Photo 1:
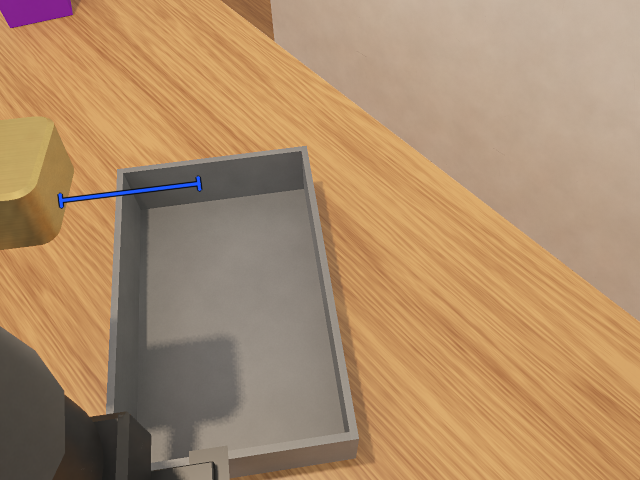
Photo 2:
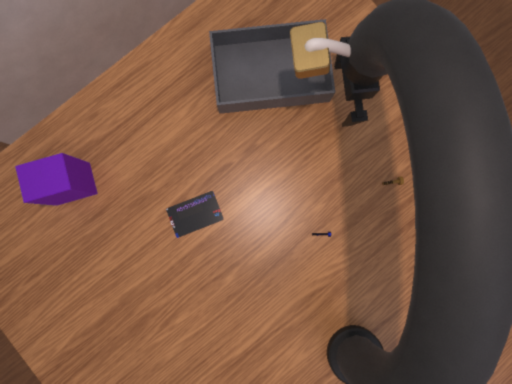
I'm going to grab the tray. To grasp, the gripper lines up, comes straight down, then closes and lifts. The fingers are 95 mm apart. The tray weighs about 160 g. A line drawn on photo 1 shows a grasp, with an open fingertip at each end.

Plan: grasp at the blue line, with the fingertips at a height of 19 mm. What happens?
A finger hits the tray on the way in.
